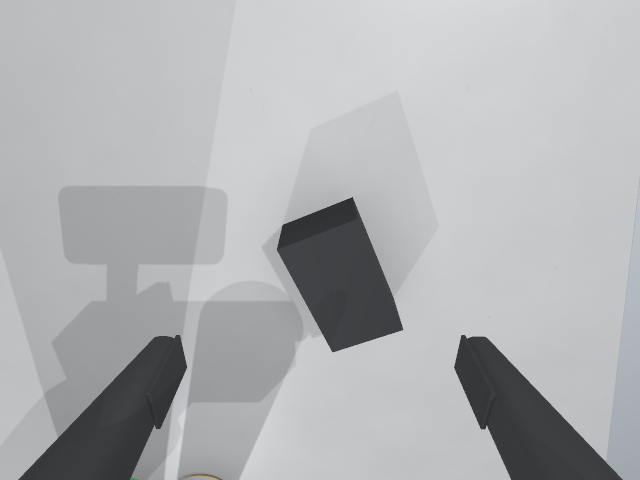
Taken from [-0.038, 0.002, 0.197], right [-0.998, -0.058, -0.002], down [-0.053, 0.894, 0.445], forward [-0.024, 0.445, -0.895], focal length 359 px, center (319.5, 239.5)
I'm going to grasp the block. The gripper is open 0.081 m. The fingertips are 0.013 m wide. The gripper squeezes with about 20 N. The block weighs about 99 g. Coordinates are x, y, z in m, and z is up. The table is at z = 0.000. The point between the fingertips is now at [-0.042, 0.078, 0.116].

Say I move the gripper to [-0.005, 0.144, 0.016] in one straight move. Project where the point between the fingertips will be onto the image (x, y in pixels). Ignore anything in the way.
[254, 312]

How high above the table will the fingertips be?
0.016 m

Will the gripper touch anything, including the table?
Yes

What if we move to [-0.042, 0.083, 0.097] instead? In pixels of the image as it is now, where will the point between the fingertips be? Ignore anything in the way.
[319, 322]

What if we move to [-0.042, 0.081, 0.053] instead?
[320, 255]
